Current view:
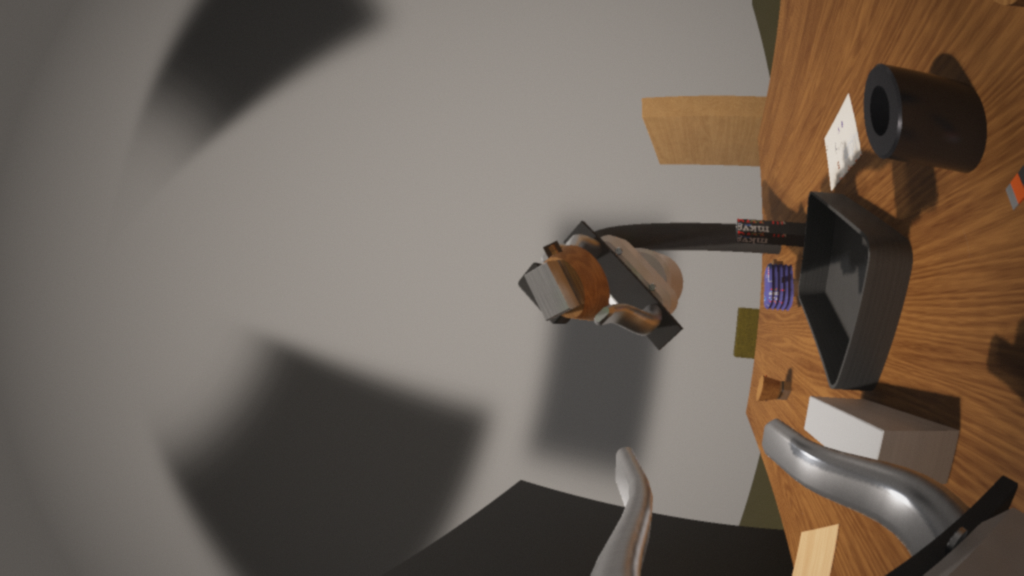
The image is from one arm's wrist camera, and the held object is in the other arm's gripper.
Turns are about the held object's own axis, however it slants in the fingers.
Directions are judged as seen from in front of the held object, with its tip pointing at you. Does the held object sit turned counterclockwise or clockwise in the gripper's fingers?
clockwise

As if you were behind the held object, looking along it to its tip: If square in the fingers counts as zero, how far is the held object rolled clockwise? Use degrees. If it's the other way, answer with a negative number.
-18

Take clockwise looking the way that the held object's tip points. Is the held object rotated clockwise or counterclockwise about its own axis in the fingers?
counterclockwise

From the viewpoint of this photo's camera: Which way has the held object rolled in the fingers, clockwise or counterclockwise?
clockwise
